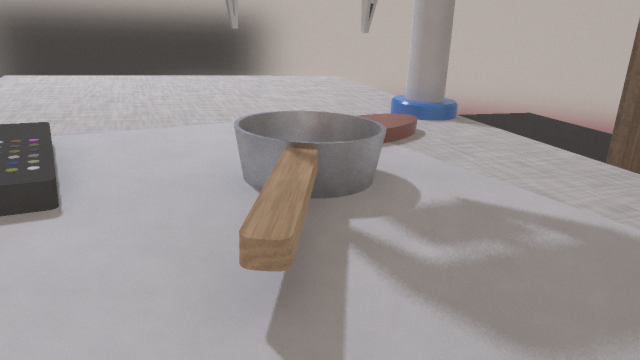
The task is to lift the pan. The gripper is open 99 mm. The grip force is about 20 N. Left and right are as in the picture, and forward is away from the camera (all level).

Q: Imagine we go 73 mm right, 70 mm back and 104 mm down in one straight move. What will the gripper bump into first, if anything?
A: The pan
